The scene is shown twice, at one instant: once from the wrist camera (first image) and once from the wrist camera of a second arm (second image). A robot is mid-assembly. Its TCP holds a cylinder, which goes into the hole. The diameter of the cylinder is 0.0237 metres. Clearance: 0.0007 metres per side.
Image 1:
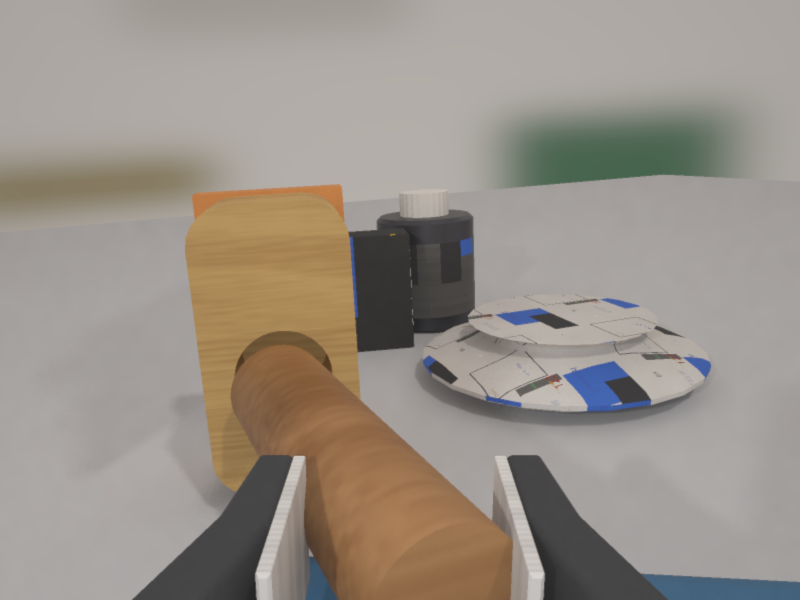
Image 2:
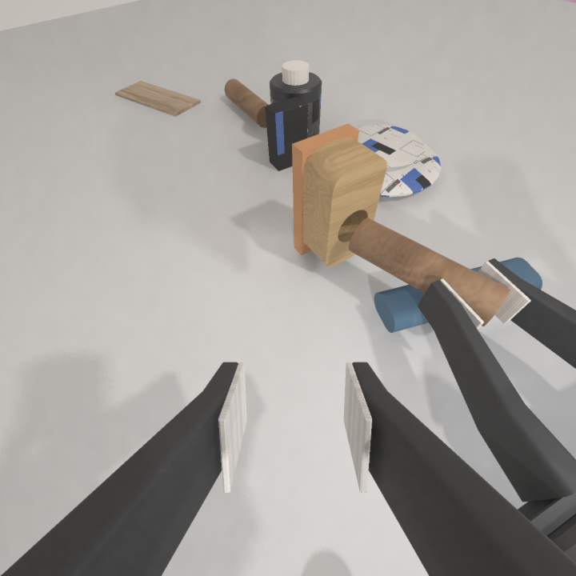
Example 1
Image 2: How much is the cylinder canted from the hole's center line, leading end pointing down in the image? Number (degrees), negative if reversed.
12
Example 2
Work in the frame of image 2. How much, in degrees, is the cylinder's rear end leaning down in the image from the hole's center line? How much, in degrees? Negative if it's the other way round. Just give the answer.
-12
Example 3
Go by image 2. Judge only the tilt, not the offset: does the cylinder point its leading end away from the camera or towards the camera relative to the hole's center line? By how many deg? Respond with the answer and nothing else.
Towards, 10°
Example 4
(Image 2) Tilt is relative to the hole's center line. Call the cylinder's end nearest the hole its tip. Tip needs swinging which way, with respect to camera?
Away from the camera.
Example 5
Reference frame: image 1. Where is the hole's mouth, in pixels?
(284, 377)
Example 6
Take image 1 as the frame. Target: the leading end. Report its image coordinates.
(279, 390)
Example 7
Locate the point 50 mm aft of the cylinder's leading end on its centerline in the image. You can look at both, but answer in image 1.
(350, 481)
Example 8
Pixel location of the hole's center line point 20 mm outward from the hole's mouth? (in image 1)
(283, 407)
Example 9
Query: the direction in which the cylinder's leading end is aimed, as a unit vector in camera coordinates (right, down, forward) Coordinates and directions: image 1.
[-0.42, -0.20, 0.88]
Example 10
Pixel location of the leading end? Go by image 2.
(359, 235)
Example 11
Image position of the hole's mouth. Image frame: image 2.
(353, 226)
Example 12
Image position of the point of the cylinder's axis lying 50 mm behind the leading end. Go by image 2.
(432, 273)
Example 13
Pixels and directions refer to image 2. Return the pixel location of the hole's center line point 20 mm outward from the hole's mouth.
(373, 244)
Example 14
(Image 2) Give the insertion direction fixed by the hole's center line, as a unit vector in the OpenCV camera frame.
[-0.56, -0.66, 0.50]
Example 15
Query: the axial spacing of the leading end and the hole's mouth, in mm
8.0 mm
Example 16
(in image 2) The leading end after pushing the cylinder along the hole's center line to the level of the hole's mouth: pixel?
(351, 227)
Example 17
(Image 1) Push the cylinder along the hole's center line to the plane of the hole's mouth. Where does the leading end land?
(279, 379)
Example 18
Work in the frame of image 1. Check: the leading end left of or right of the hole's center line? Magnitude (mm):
Left, 1.2 mm
